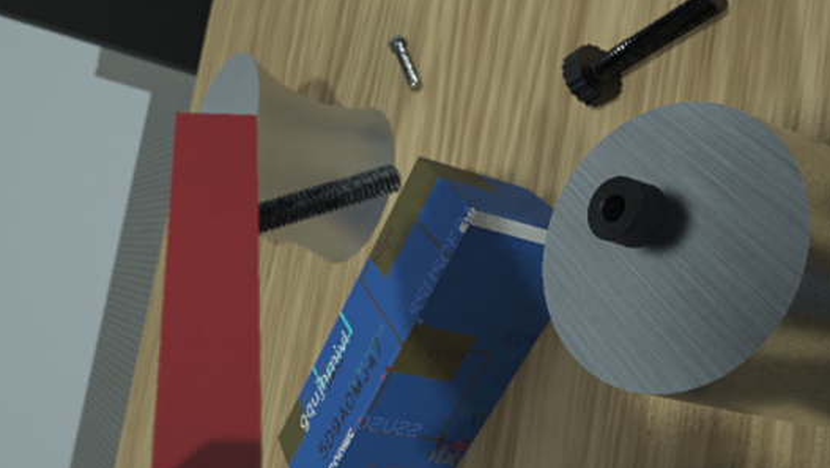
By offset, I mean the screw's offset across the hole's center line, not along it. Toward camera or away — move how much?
6 mm away from the camera.

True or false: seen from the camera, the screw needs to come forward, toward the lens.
False

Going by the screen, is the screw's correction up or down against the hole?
The correction is up on the screen.

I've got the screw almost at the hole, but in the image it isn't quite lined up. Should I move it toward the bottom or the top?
top

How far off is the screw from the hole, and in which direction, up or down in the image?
5 mm down

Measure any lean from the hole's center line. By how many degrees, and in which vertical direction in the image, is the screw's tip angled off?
29° up

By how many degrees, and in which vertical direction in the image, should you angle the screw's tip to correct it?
29° down
